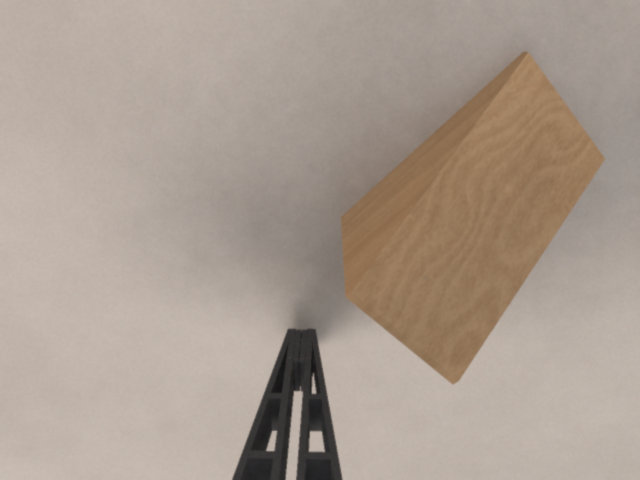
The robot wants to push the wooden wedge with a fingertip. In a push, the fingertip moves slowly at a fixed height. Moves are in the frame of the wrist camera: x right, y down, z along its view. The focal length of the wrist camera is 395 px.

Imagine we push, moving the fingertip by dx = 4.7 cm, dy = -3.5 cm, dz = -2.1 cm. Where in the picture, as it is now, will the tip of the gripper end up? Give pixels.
(445, 250)

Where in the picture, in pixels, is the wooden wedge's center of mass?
(451, 229)

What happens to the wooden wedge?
It slides, and turns counterclockwise by about 30° (seen from above).

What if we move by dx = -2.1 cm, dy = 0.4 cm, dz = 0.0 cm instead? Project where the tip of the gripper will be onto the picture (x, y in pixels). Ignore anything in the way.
(245, 354)

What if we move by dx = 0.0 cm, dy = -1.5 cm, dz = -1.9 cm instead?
(299, 313)
